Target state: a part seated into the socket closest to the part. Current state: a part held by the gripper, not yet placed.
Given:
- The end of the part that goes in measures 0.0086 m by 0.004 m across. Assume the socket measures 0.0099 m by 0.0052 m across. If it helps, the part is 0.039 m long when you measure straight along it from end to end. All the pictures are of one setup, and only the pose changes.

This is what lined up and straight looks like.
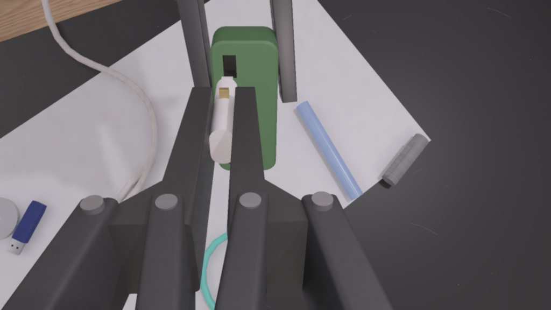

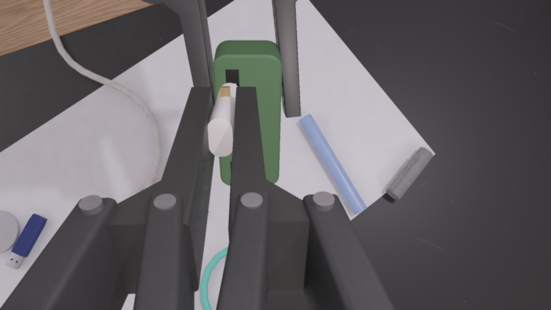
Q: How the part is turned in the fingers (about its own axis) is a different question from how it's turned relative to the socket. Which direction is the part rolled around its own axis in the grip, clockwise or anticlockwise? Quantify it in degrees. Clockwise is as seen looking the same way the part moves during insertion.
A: 1° anticlockwise
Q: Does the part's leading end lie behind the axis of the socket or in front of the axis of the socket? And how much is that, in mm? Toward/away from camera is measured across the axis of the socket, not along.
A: 0.4 mm behind
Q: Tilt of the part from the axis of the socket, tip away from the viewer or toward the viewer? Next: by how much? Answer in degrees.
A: 8° away
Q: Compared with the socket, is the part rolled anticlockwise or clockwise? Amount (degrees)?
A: 2° anticlockwise
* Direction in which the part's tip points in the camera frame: [0.00, -0.46, 0.89]
